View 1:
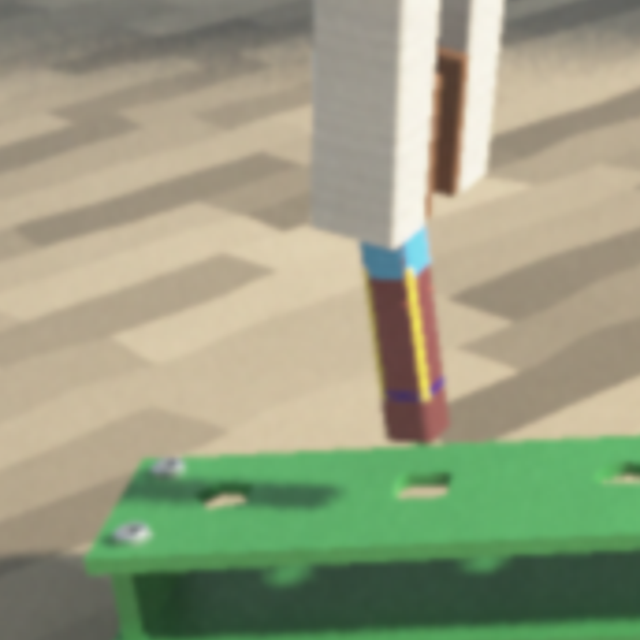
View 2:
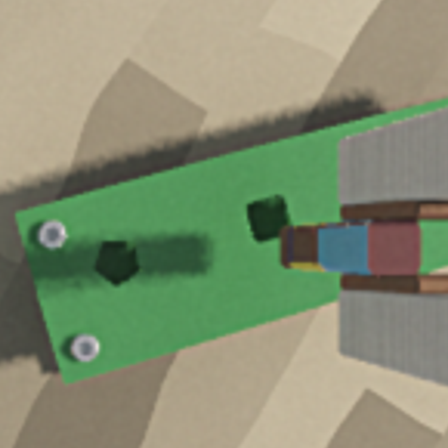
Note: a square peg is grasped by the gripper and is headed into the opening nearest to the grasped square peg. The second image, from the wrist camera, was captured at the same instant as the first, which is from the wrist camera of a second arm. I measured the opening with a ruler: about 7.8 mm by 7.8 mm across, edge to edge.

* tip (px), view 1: (418, 431)
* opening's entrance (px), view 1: (422, 484)
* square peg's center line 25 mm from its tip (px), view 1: (396, 266)
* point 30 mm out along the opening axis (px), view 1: (397, 292)
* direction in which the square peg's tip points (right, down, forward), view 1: [0.07, 0.91, 0.41]
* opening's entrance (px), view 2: (268, 218)
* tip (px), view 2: (300, 247)
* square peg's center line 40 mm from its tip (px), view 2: (375, 247)
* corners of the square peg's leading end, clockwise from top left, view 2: (279, 225), (320, 226), (320, 268), (279, 268)
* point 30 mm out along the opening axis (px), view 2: (312, 213)
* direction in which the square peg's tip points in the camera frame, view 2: [-0.28, 0.00, 0.96]
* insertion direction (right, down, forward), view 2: [-0.28, 0.00, 0.96]
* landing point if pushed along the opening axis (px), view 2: (285, 247)
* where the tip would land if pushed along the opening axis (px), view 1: (427, 502)

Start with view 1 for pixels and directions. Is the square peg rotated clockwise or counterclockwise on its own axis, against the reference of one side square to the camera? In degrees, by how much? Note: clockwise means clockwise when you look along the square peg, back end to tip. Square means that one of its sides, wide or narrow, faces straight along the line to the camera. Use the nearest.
Unclear from this view: somewhere between 46 degrees clockwise and 13 degrees clockwise. I'd look again from closer, or from another side.

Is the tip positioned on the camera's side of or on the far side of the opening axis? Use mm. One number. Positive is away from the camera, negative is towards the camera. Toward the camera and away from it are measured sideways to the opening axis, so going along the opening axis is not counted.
-6

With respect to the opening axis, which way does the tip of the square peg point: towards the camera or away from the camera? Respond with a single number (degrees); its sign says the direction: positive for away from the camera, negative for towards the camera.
0

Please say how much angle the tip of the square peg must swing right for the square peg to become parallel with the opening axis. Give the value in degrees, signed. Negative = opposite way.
0

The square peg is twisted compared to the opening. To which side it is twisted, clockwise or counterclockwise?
Clockwise

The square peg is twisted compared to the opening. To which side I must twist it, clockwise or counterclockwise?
Counterclockwise
